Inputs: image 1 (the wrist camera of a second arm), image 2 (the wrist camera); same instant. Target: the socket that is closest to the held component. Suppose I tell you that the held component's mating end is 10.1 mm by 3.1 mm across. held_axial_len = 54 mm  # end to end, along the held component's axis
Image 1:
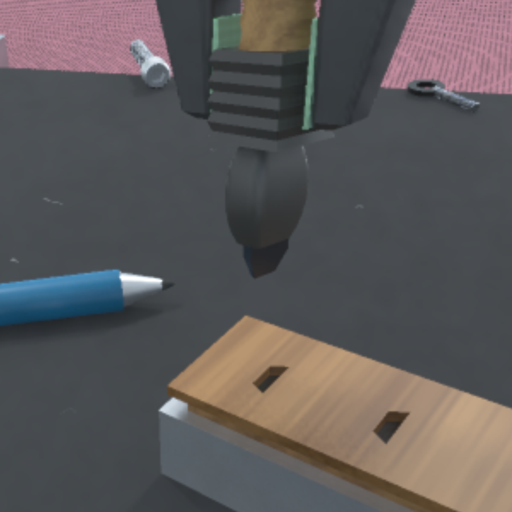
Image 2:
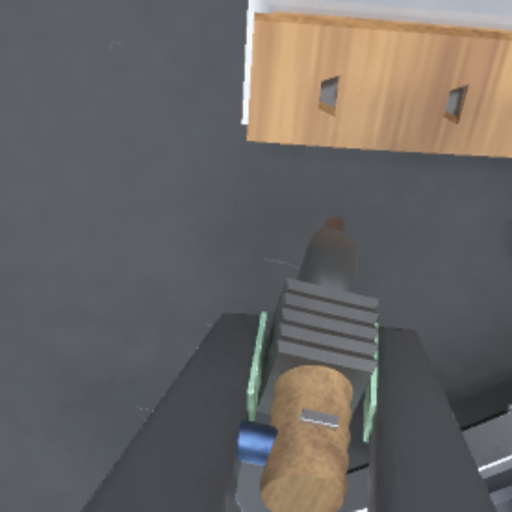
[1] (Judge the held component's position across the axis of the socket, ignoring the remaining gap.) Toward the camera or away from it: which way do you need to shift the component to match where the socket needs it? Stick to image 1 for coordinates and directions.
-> Away
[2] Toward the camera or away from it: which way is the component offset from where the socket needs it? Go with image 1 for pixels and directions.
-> Toward
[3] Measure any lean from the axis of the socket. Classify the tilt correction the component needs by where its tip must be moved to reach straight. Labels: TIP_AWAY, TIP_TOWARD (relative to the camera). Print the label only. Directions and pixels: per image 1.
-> TIP_AWAY
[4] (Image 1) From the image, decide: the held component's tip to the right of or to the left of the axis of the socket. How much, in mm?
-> Left, 2.6 mm
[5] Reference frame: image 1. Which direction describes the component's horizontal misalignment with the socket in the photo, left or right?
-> Left
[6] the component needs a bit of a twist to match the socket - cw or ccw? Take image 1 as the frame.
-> ccw
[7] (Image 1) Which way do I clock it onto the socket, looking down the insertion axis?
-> Counterclockwise
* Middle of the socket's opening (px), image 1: x=268, y=377
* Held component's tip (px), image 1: x=261, y=273
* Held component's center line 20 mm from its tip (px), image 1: x=268, y=158
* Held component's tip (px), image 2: x=328, y=227
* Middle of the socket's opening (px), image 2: x=328, y=95
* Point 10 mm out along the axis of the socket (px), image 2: x=329, y=131
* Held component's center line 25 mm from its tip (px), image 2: x=318, y=332
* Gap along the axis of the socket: 27.6 mm
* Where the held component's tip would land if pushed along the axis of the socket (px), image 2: x=327, y=120
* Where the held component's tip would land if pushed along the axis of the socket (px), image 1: x=254, y=395
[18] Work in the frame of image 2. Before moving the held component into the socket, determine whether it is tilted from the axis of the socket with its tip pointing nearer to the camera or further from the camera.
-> Further
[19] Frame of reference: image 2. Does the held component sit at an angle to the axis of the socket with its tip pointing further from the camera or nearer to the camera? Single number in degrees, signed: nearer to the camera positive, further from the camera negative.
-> -10
